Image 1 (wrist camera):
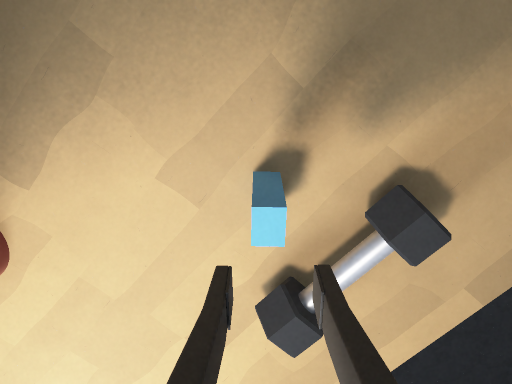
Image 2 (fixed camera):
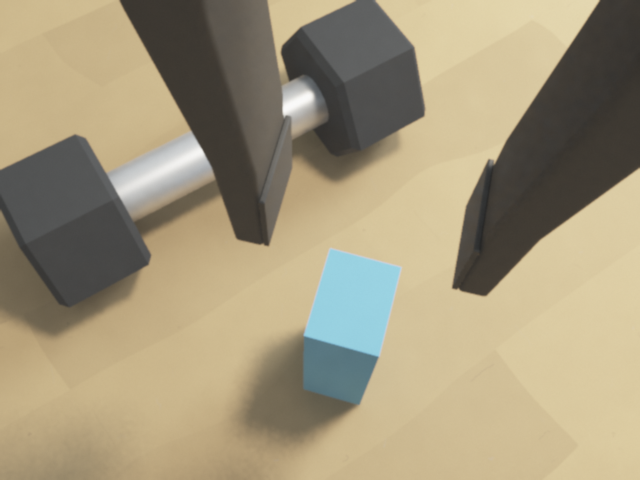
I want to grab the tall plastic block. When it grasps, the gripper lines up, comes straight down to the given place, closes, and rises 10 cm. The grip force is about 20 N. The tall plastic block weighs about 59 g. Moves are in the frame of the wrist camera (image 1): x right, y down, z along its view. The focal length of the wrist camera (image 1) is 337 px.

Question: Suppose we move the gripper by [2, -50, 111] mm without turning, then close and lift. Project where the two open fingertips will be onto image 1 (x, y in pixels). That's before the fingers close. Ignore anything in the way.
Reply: [244, 186] and [292, 185]

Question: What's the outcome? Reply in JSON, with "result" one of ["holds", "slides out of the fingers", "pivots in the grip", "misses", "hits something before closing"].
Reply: {"result": "holds"}

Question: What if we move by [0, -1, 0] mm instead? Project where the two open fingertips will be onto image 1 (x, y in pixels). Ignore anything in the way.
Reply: [232, 280] and [313, 279]

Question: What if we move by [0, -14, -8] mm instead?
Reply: [231, 257] and [316, 256]

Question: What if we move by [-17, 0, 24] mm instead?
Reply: [204, 271] and [275, 271]

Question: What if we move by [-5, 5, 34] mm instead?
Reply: [227, 275] and [294, 274]

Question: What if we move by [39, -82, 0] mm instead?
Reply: [310, 118] and [391, 117]

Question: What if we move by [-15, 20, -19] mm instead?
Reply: [195, 340] and [286, 340]

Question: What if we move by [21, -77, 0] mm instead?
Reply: [275, 129] and [355, 127]
